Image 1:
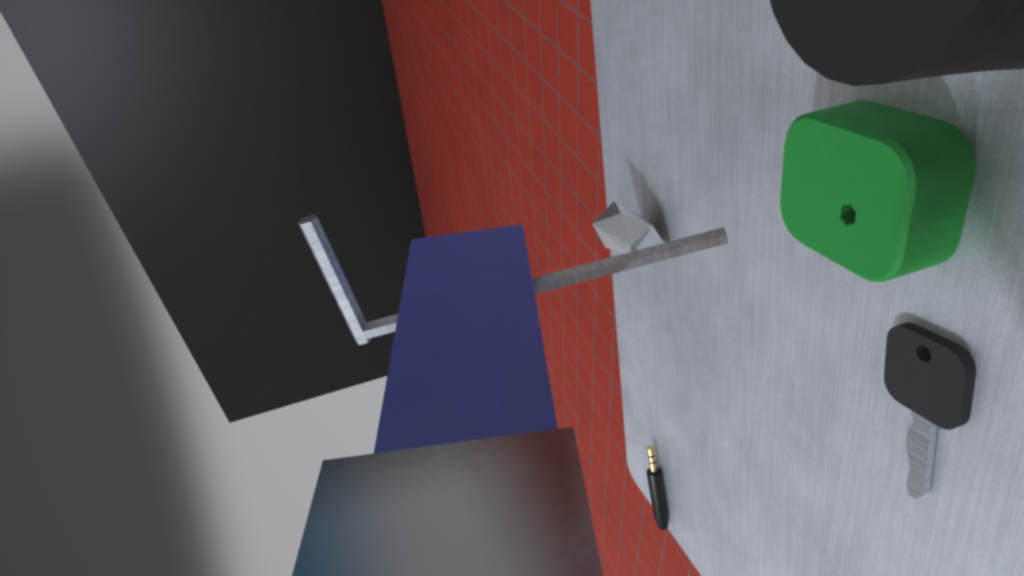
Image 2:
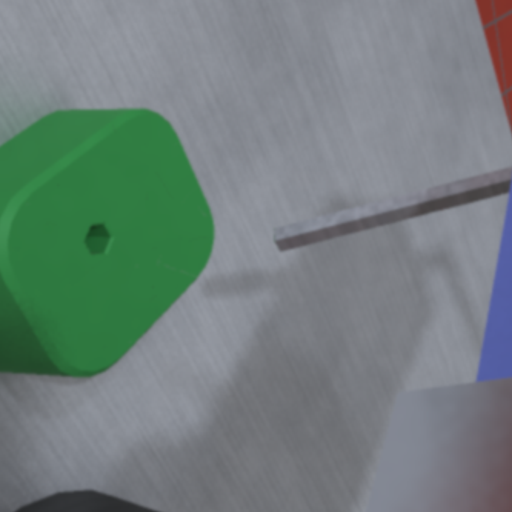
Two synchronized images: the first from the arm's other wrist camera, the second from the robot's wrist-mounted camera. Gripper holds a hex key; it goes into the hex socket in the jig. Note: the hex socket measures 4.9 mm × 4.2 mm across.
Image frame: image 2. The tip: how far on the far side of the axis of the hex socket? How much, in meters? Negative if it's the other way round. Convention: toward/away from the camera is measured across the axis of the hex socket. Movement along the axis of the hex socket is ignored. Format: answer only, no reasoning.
0.0032
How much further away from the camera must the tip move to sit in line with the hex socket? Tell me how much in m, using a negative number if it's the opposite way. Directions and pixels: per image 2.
-0.0032
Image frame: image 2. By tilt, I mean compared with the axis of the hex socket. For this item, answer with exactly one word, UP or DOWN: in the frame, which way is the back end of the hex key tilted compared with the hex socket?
UP
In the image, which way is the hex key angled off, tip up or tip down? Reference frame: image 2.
Tip down
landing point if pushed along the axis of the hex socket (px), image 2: [116, 236]
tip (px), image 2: [279, 239]
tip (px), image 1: [724, 235]
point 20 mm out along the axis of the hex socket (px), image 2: [215, 242]
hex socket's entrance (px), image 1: [846, 214]
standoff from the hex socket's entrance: 0.0282 m
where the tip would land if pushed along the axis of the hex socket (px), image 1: [837, 203]
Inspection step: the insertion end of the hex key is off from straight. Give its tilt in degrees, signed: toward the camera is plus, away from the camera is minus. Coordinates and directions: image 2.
7°
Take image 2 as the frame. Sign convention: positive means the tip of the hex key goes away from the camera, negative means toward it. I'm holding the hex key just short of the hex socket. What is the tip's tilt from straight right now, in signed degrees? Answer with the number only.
-7
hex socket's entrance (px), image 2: [99, 239]
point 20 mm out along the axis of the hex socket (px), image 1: [766, 237]
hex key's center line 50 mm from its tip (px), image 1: [494, 296]
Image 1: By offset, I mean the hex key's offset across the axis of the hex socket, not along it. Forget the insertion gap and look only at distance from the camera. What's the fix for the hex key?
Move it toward the camera.
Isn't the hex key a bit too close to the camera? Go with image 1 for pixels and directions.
No
